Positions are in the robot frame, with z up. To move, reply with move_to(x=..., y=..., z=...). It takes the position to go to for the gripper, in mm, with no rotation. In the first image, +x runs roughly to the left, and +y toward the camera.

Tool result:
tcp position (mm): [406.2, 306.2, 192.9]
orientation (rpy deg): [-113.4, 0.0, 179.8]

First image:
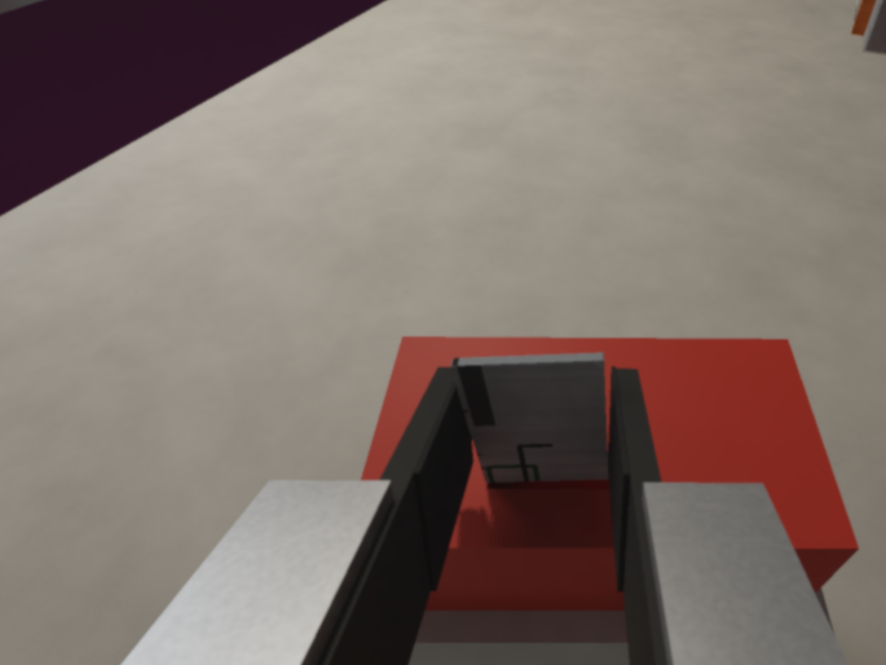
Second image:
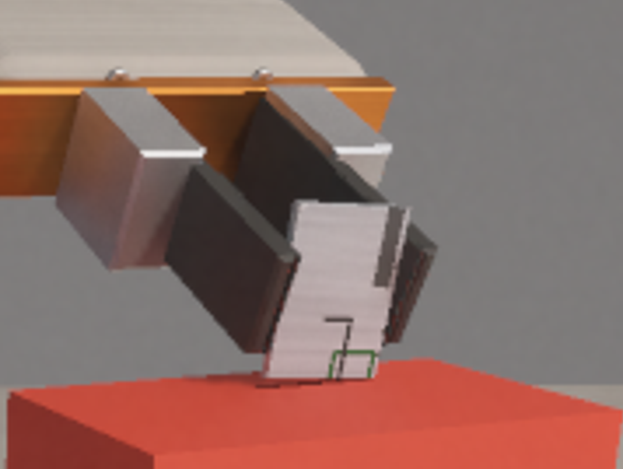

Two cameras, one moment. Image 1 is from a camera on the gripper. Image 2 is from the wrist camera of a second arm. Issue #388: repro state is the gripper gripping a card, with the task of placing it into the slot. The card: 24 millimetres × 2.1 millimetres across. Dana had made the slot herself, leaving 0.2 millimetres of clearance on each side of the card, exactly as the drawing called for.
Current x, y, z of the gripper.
[406.2, 306.2, 192.9]

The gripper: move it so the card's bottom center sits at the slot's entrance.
move_to(x=405.5, y=306.9, z=191.9)
